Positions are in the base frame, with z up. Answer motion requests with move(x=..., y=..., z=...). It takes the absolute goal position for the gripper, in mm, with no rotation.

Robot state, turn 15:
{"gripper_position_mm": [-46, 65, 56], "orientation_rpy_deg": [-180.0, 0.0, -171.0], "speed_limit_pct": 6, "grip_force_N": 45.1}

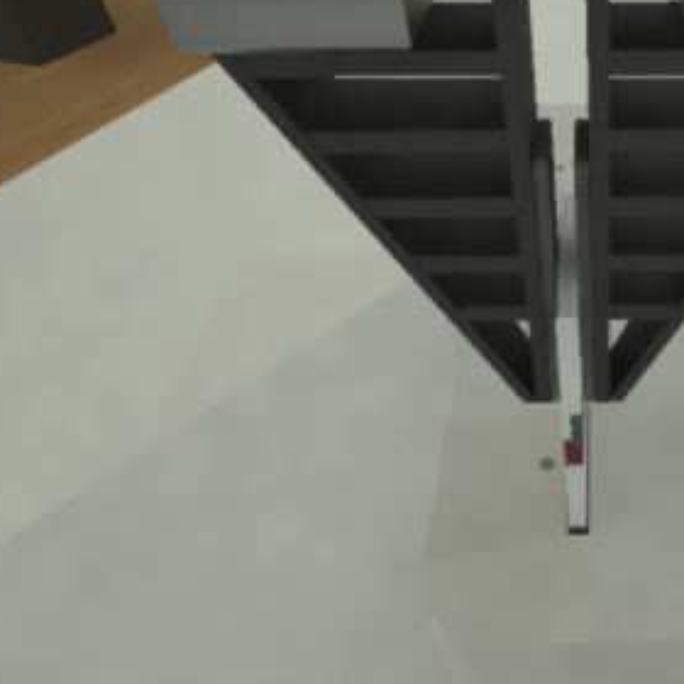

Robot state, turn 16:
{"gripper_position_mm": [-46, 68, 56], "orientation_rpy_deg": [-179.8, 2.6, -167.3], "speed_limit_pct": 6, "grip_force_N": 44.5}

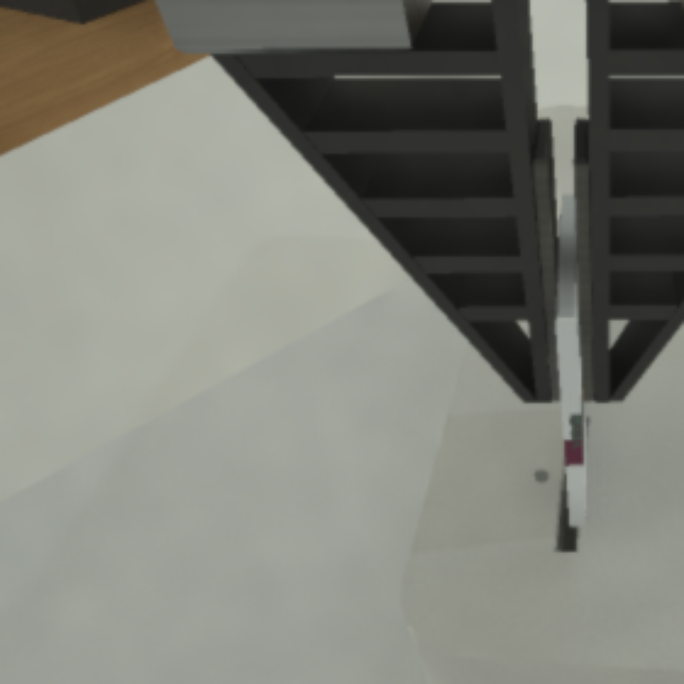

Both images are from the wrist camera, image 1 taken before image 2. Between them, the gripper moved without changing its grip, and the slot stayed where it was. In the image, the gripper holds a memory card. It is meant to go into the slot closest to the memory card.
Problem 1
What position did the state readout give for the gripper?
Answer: [-46, 68, 56]

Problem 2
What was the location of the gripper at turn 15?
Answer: [-46, 65, 56]

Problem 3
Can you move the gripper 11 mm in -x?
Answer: move(x=-57, y=68, z=56)

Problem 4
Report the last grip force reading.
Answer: 44.5 N
